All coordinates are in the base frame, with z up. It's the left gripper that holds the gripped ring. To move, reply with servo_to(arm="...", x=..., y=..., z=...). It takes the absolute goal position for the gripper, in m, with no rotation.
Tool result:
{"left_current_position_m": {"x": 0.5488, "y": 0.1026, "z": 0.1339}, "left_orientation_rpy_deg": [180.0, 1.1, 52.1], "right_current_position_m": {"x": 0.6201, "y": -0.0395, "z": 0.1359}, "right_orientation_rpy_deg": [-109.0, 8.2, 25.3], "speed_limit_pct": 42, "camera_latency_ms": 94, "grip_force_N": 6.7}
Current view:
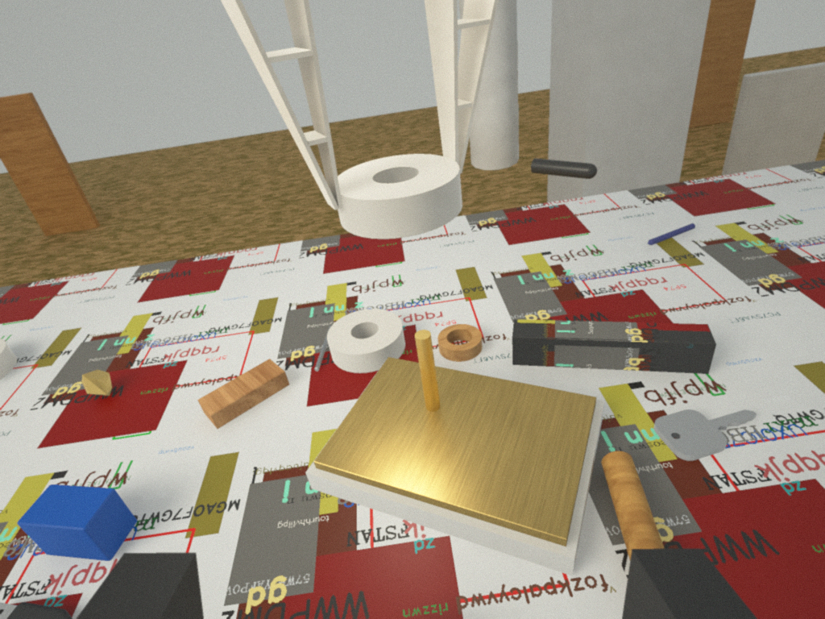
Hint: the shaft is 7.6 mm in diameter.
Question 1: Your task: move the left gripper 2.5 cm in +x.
servo_to(arm="left", x=0.5738, y=0.1026, z=0.1339)

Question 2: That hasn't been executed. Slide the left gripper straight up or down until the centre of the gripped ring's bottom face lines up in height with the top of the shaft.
servo_to(arm="left", x=0.5488, y=0.1026, z=0.0738)
